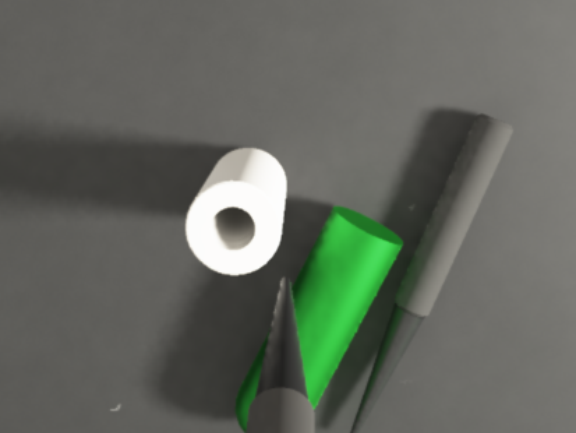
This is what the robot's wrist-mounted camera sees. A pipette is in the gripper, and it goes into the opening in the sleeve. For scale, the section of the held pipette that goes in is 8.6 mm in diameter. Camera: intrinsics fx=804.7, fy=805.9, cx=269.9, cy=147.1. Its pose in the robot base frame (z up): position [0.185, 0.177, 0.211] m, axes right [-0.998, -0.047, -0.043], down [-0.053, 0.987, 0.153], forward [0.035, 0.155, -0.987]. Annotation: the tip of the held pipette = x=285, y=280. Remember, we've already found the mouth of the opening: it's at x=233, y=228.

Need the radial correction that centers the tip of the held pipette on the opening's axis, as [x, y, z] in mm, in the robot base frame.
[11.9, -6.3, 0.0]

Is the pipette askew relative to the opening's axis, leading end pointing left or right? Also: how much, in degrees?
Left, 2°

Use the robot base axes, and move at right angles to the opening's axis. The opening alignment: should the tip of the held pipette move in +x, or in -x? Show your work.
Move right ≈ -12.7 mm, along [-0.99, 0.15, 0.00]
Move away from the camera ≈ -4.5 mm, along [0.15, 0.99, 0.00]
x: -12.7 × -0.99 + -4.5 × 0.15 = 11.9 mm
Final answer: +x

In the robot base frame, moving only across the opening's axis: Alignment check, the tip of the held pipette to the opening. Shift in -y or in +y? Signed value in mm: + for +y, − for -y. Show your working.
Move right ≈ -12.7 mm, along [-0.99, 0.15, 0.00]
Move away from the camera ≈ -4.5 mm, along [0.15, 0.99, 0.00]
y: -12.7 × 0.15 + -4.5 × 0.99 = -6.4 mm
Final answer: -6.4

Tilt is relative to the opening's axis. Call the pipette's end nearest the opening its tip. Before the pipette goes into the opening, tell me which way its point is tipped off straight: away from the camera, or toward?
Toward

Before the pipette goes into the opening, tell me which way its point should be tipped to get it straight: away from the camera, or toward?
Away

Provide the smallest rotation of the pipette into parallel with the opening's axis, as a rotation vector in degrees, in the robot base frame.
[10, 1, 0]

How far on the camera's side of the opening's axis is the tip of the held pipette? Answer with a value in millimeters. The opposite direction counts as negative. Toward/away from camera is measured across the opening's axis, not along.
-4.5

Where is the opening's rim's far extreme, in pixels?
x=228, y=250

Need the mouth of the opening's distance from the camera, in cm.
17.2 cm

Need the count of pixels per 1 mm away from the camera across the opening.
4.6

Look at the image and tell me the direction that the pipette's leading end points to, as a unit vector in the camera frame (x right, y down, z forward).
[0.04, -0.33, 0.94]

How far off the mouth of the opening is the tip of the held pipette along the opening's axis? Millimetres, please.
13.4 mm

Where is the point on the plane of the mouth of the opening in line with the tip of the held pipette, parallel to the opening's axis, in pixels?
x=287, y=260

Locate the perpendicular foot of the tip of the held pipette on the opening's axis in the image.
x=226, y=246
